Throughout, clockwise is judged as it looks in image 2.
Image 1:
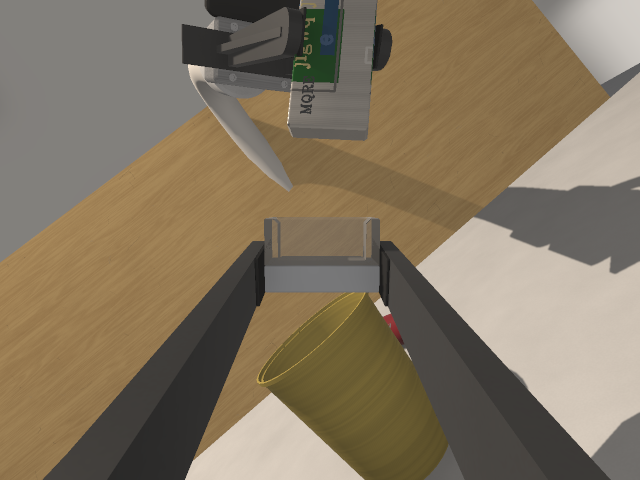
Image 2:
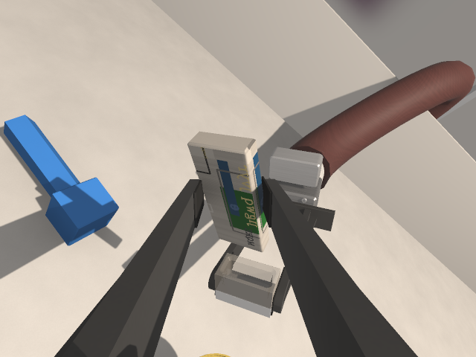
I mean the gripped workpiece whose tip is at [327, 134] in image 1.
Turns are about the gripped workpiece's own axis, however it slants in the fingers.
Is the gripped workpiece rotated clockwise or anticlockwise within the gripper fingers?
clockwise
